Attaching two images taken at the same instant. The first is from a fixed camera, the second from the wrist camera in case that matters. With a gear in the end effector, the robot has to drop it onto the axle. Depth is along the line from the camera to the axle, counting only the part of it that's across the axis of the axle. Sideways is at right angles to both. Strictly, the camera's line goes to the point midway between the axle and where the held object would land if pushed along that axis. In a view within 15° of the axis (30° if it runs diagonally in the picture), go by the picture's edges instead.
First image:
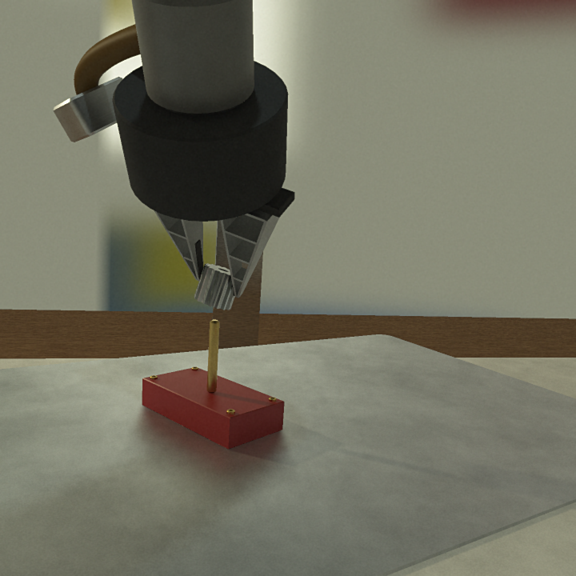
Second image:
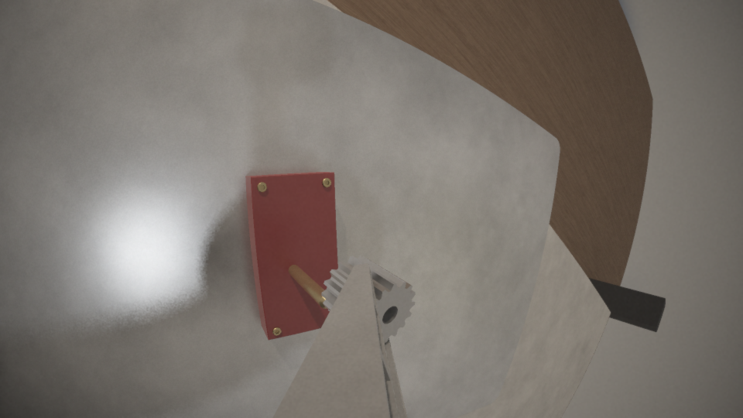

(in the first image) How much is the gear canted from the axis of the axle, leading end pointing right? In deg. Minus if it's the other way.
-15.6
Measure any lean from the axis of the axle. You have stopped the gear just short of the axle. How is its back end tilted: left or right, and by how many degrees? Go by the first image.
Right, 15.6°
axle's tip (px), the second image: [327, 302]
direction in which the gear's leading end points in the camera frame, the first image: [-0.33, 0.93, 0.14]
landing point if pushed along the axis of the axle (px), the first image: [211, 316]
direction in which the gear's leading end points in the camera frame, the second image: [-0.65, -0.29, 0.70]
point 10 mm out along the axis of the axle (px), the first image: [215, 305]
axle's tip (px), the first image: [214, 320]
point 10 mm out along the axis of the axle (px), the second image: [337, 312]
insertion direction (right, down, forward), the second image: [-0.51, -0.12, 0.85]
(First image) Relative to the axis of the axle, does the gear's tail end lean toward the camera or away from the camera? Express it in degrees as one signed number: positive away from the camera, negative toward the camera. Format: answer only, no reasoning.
-1.9
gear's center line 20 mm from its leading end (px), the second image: [383, 310]
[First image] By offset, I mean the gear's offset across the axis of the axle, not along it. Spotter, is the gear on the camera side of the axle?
No
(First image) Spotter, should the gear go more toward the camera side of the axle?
Yes
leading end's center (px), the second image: [349, 285]
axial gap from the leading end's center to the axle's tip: 9 mm
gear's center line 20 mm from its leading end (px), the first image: [221, 274]
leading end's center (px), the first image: [212, 302]
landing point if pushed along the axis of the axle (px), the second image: [339, 277]
